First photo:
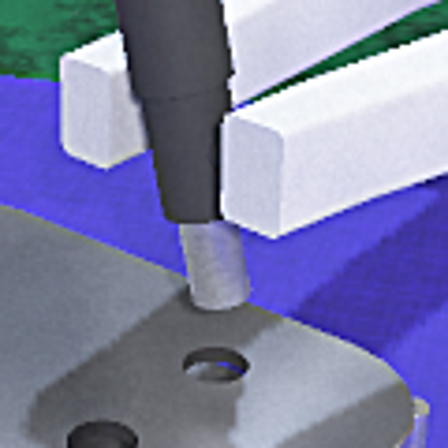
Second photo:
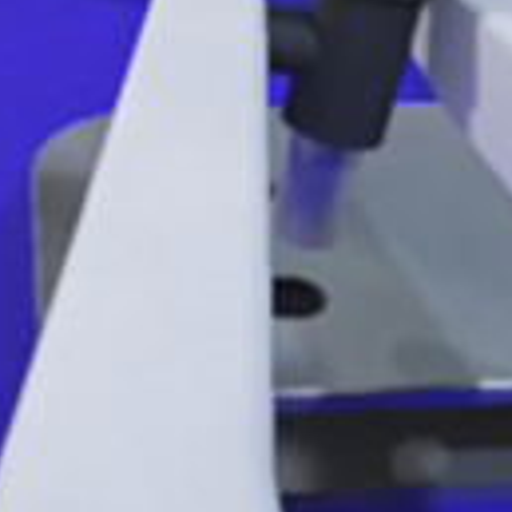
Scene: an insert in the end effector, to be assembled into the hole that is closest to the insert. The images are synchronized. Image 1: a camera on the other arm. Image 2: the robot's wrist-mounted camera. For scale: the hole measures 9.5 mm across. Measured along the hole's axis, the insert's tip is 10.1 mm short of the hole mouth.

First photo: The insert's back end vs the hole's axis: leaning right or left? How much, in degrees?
11° left

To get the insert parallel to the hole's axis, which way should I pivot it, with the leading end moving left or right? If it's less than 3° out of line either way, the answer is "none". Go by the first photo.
left

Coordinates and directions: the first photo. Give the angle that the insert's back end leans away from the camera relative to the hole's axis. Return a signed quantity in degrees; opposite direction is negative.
+5

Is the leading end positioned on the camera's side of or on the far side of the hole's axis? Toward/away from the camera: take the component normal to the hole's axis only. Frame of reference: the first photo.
far side

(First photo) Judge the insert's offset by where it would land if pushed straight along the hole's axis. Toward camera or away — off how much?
2 mm away from the camera.

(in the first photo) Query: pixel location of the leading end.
[222, 296]

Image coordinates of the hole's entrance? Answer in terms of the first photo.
[215, 364]

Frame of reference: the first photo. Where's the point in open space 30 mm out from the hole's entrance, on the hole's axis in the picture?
[220, 175]

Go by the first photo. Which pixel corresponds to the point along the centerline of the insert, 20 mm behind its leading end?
[198, 165]

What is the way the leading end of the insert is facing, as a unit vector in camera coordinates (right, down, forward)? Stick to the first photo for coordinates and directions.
[0.20, 0.91, 0.36]

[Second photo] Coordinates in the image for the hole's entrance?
[287, 297]

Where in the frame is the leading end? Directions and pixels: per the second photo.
[301, 233]

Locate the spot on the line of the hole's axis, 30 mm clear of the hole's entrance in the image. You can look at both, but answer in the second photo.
[302, 72]

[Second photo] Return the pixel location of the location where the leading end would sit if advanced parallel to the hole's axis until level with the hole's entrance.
[296, 306]

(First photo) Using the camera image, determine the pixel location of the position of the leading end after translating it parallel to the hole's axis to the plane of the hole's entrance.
[220, 357]

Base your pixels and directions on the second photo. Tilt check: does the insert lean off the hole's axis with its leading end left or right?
left

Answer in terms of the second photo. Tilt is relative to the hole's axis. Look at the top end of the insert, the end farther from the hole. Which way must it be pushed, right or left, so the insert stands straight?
Left

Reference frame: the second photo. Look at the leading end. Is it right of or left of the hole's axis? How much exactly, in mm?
1 mm right
